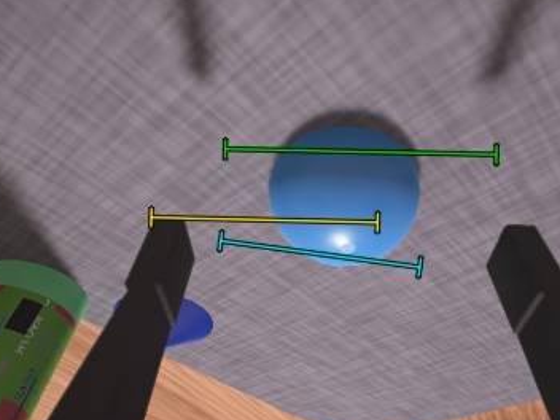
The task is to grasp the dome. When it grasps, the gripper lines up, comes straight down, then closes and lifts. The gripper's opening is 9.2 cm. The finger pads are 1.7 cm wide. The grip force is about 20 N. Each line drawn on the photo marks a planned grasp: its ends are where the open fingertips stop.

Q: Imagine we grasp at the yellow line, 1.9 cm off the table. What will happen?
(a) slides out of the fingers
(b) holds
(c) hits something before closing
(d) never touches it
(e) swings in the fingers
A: c
